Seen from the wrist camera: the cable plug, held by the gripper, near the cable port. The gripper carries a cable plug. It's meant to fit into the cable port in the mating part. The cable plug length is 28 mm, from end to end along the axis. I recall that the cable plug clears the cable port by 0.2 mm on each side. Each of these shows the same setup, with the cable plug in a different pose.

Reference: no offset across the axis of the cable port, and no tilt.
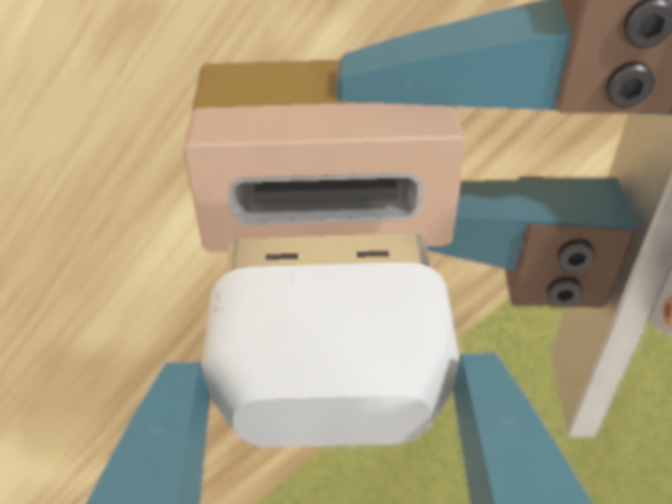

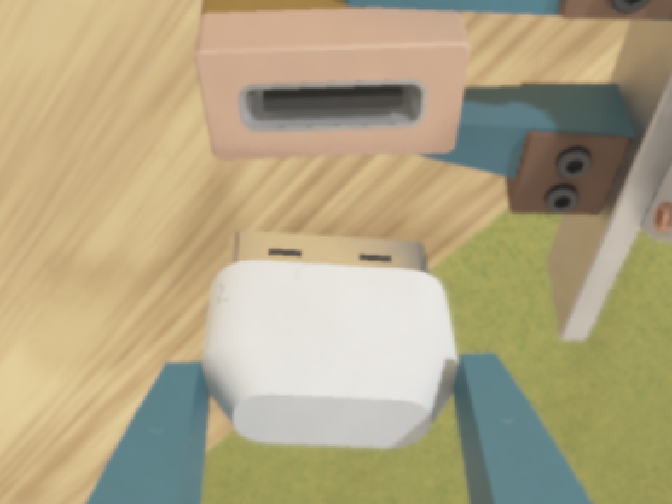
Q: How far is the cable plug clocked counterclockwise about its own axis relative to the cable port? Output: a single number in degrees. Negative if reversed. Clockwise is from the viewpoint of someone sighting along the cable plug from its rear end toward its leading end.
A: -7

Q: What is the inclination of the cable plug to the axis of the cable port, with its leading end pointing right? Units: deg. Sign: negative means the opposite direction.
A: 0

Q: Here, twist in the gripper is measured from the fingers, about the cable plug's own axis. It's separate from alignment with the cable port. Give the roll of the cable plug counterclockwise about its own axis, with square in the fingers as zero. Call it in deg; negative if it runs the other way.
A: -7
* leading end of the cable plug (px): (327, 254)
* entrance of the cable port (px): (332, 106)

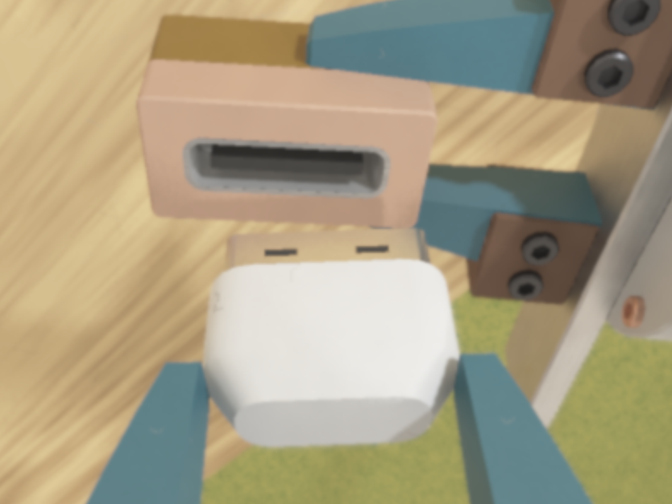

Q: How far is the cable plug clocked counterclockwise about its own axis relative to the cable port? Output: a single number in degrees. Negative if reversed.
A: 5

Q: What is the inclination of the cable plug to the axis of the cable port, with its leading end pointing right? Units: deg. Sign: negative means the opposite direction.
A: 0

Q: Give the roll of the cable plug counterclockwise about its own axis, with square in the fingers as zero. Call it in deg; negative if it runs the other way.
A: 0
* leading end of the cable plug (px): (326, 248)
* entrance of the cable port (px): (287, 169)

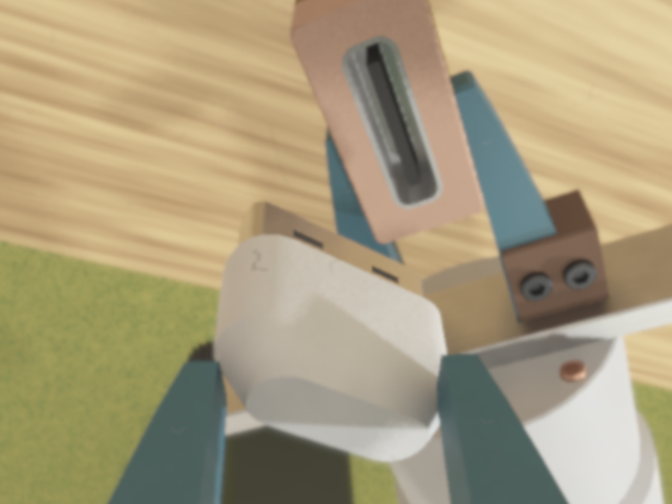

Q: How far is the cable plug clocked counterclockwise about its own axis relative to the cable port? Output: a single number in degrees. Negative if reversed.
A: 37

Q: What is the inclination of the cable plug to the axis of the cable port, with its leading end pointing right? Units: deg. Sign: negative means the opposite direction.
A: -2

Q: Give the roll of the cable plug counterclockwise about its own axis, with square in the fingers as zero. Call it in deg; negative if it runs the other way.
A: -32
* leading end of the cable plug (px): (334, 253)
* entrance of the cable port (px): (395, 130)

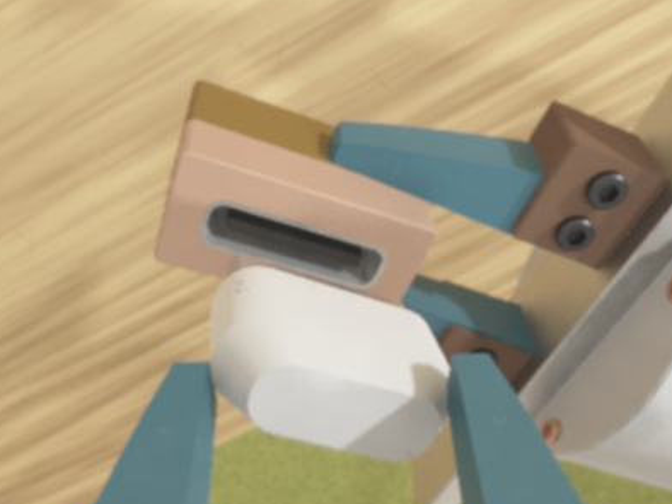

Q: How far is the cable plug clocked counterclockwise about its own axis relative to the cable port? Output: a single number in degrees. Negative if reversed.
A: -2

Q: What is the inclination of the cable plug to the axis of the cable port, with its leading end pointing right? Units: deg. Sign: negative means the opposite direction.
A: -5

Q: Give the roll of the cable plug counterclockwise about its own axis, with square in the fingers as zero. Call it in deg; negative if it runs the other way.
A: -23
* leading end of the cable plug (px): (316, 298)
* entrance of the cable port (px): (295, 247)

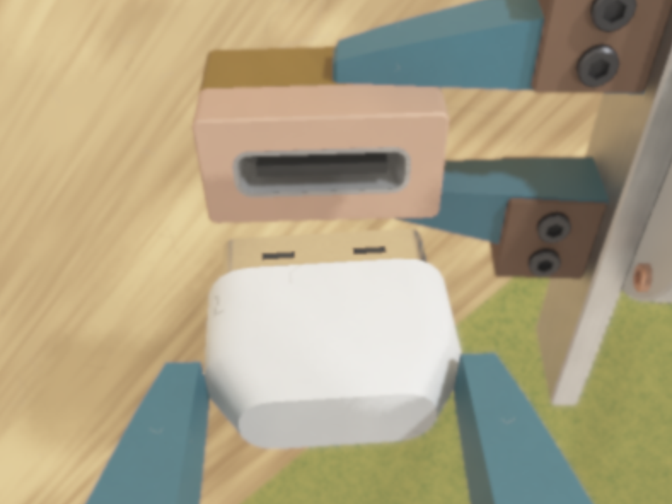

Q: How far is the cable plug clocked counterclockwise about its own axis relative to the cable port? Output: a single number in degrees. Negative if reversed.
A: 0

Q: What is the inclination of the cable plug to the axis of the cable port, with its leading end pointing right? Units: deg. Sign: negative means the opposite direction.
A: -3

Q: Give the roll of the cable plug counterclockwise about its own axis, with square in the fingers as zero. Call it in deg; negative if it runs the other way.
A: 0
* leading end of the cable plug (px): (322, 251)
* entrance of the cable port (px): (322, 172)
